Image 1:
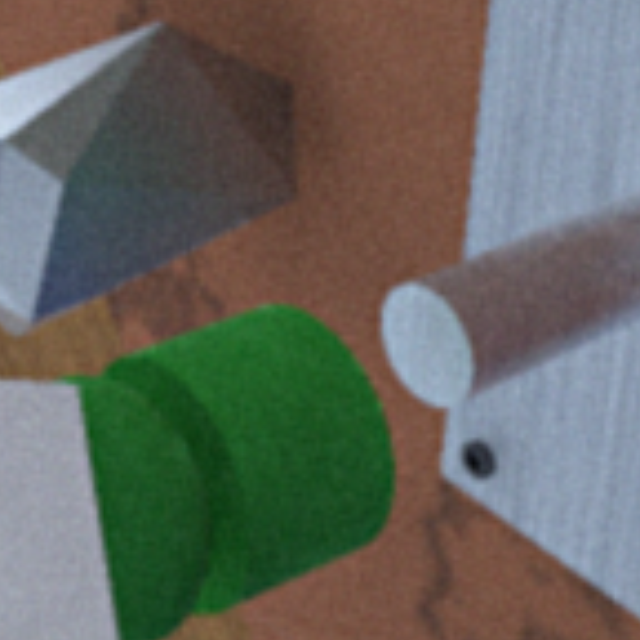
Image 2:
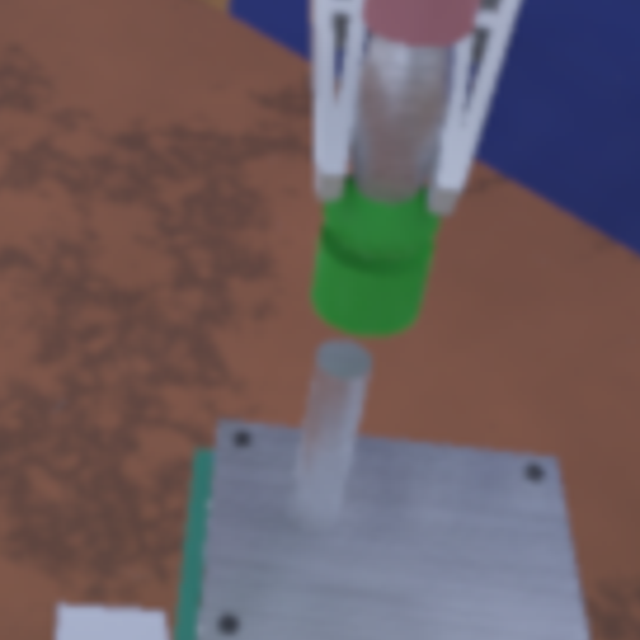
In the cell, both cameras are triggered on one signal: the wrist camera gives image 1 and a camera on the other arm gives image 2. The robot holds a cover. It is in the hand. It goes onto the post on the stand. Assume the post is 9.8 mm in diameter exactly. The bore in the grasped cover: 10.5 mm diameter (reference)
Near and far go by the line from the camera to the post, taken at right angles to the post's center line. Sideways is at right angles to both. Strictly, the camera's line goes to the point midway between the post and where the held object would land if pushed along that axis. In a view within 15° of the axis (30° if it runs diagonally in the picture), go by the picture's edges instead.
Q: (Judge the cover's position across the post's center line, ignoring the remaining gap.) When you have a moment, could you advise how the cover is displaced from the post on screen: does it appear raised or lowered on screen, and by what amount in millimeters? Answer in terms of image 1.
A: Lowered, 2 mm
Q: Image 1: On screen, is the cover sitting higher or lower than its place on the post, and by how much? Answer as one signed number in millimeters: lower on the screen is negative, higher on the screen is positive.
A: -2 mm
